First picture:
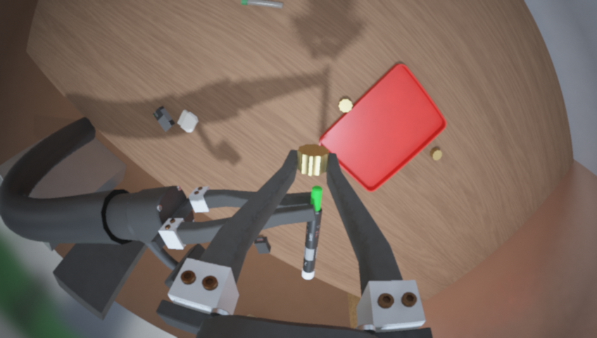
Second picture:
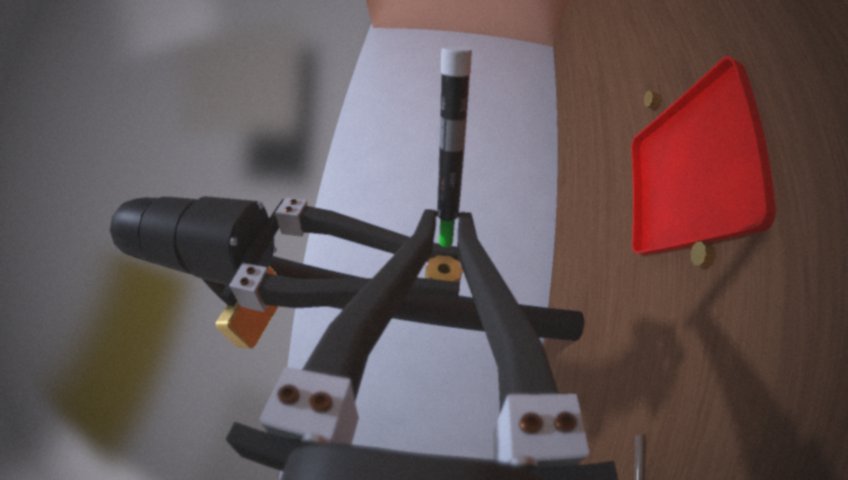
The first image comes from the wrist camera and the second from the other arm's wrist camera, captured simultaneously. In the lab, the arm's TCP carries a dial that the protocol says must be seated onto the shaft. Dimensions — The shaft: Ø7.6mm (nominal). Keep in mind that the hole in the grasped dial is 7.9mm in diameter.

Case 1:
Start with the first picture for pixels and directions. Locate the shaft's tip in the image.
(317, 187)
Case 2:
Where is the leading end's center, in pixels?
(312, 167)
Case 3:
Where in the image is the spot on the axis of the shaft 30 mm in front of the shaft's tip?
(320, 147)
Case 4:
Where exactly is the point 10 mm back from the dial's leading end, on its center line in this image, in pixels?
(312, 154)
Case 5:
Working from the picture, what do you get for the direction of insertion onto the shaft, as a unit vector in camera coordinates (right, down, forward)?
[-0.04, 0.90, 0.43]
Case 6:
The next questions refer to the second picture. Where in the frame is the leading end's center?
(444, 268)
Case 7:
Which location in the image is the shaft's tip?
(445, 243)
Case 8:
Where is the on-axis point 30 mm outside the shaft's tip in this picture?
(443, 279)
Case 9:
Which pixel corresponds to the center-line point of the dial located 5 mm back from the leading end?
(443, 274)
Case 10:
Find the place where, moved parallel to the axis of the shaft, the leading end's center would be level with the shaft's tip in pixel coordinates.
(445, 249)
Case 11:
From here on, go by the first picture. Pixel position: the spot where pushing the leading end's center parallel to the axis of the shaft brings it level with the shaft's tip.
(310, 186)
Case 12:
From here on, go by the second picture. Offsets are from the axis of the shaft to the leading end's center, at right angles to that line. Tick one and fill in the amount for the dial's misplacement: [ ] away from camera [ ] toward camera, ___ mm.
Toward camera, 4.9 mm
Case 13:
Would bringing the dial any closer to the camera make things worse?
Yes
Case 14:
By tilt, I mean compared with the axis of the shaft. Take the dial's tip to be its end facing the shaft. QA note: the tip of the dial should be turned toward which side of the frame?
Left
